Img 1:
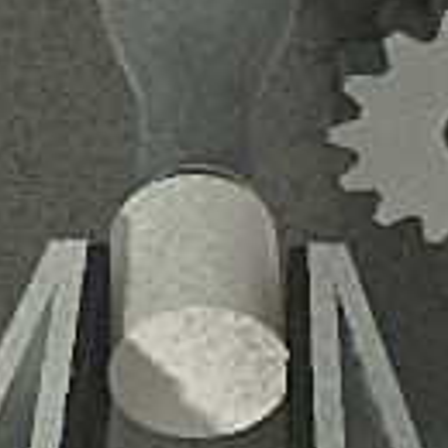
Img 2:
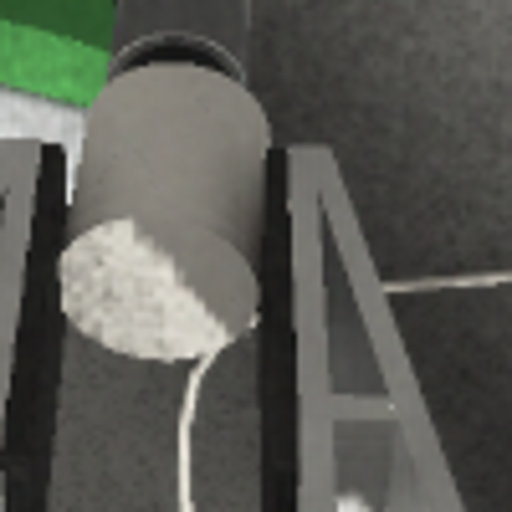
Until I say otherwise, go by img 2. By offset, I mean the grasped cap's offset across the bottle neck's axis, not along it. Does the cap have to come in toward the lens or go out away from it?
in

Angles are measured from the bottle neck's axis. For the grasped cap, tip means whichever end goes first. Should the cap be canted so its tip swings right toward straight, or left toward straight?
Left
